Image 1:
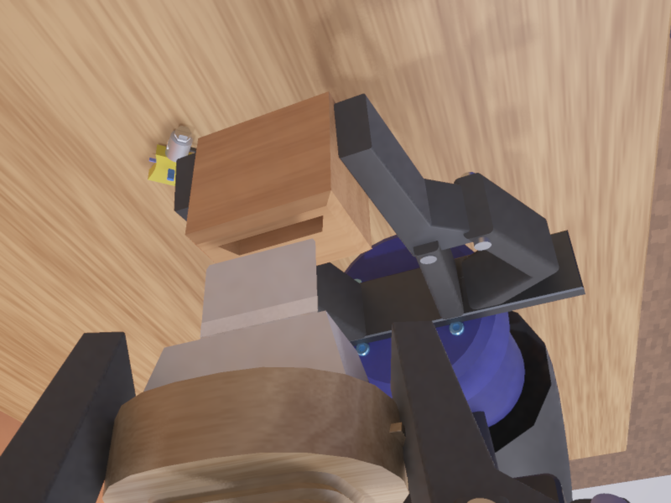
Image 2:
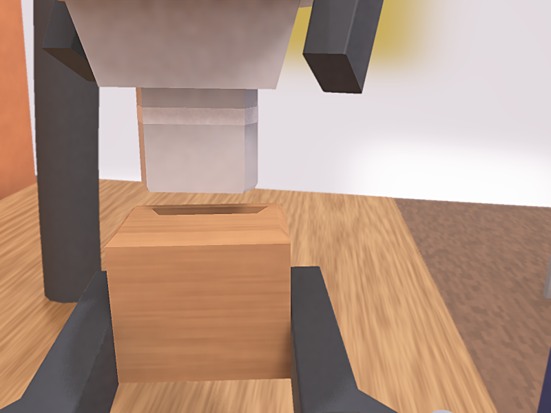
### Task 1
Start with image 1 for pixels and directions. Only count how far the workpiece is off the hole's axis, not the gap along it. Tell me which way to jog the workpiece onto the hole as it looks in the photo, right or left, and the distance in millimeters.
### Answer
Right, 2 millimeters

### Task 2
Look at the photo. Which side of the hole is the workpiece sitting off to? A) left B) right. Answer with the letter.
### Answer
A

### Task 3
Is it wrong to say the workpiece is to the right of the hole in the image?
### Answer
Yes

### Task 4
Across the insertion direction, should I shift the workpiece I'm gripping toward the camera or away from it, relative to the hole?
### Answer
I should shift it toward the camera.

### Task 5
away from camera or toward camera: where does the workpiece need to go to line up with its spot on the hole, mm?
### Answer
toward camera, 1 mm

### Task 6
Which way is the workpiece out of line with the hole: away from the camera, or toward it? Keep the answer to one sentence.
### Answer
It is out of line away from the camera.

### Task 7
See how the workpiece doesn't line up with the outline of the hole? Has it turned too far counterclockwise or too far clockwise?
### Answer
clockwise

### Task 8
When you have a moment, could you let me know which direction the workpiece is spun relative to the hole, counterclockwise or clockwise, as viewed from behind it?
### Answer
Clockwise
